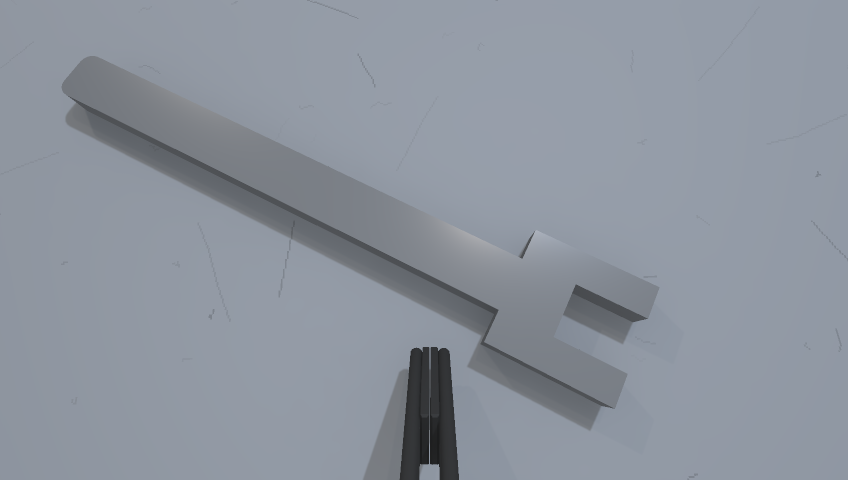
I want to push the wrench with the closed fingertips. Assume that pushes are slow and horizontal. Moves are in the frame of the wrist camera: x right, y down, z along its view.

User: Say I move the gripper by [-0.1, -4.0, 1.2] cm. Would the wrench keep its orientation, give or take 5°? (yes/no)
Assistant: no

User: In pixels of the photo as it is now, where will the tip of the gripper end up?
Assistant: [427, 216]

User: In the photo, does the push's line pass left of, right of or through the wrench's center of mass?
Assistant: Right of it
